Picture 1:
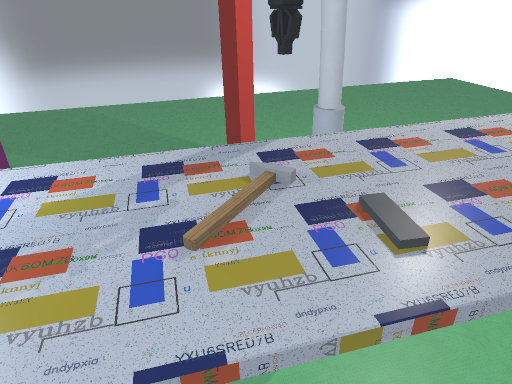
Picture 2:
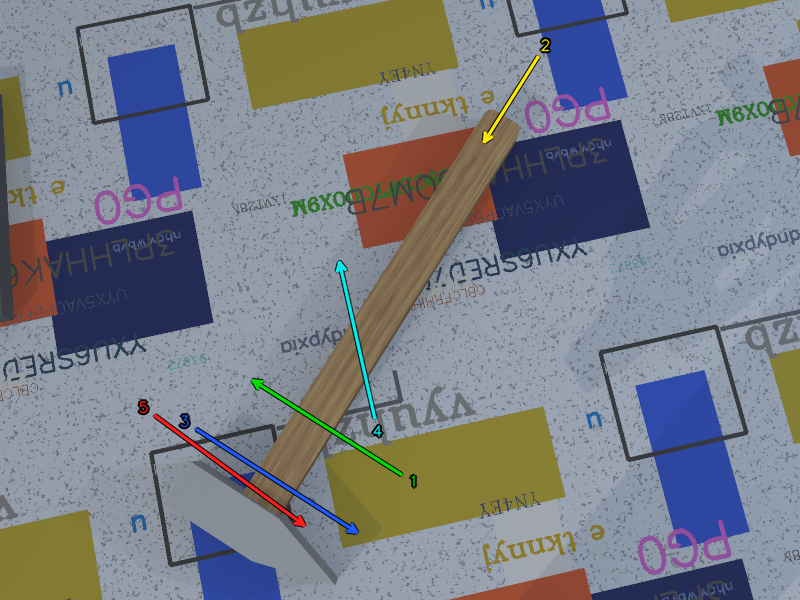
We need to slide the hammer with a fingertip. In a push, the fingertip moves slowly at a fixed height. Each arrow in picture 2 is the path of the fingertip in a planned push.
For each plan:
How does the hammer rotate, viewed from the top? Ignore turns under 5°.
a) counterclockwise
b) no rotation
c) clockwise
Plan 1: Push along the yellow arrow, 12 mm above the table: b
